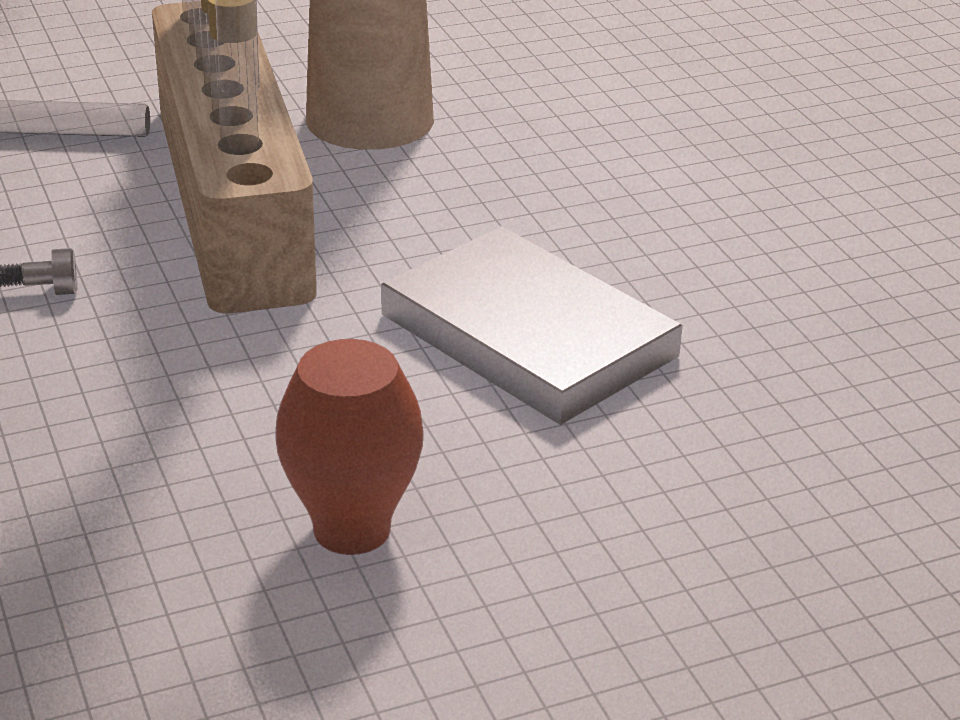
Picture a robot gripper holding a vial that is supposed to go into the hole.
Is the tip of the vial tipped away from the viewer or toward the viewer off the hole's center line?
toward
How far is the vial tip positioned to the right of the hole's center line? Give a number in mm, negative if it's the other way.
-1.6
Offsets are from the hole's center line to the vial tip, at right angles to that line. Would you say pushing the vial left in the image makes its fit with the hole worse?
Yes
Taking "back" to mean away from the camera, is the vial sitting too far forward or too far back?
too far back
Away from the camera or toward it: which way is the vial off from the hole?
away
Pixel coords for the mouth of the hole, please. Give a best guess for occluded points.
(249, 174)
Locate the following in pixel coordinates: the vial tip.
(239, 88)
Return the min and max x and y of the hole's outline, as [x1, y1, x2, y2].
[226, 163, 272, 185]
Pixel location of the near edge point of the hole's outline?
(250, 185)
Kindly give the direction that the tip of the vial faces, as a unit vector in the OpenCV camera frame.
[-0.03, 0.85, 0.52]
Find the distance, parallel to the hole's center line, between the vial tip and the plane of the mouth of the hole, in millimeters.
29.8 mm
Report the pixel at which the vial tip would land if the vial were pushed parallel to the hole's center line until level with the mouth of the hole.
(244, 172)
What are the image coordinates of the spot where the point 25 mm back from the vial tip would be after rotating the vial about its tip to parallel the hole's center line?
(235, 14)
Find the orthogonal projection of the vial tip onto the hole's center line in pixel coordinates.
(244, 90)
